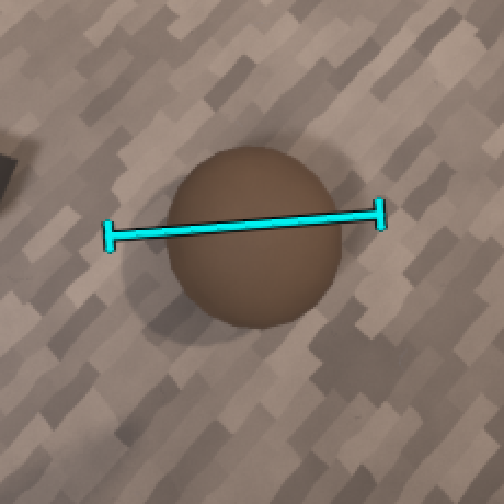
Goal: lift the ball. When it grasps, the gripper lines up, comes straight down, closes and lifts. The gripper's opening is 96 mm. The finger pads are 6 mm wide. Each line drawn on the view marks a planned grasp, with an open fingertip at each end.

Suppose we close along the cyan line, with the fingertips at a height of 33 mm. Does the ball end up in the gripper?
Yes.
